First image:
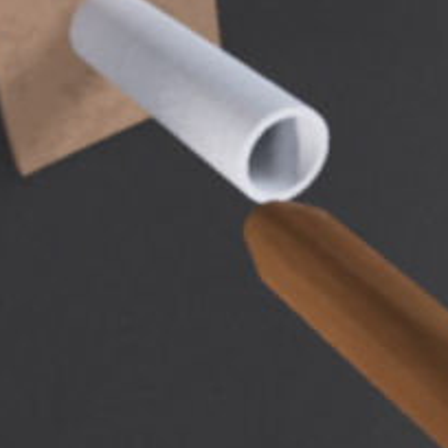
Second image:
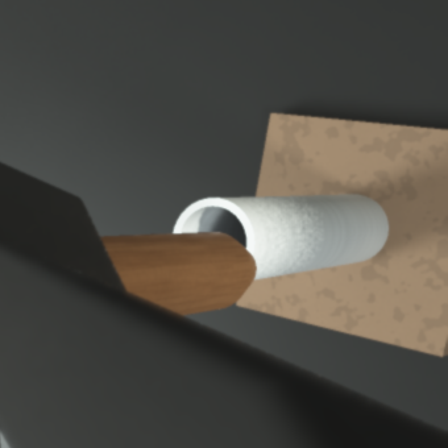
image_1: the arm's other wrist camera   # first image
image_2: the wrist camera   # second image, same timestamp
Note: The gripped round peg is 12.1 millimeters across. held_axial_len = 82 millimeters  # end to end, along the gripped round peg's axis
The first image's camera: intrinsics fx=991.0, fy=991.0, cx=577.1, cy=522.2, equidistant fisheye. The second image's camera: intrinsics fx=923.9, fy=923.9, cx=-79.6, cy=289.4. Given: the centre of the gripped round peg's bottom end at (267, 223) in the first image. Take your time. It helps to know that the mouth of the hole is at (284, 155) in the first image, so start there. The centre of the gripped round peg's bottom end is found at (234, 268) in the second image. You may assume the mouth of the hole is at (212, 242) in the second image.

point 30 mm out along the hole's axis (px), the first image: (404, 246)
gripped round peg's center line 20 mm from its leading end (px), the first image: (353, 297)
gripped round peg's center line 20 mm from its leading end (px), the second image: (171, 275)
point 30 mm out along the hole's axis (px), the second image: (121, 251)
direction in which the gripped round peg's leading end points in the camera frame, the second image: [0.70, -0.06, 0.71]
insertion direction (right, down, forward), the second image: [0.70, -0.08, 0.71]
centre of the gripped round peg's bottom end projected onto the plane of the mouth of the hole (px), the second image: (273, 262)
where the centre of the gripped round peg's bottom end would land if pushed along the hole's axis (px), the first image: (215, 179)

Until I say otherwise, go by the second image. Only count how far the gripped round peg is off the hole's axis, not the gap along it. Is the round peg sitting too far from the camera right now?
No

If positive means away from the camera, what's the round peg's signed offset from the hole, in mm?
-11 mm

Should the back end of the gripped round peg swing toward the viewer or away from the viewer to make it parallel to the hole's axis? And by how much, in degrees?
0°

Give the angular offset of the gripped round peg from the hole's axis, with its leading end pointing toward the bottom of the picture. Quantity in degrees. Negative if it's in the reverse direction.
+1

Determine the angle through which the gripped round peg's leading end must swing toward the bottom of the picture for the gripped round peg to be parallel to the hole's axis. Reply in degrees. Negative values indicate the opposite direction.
-1
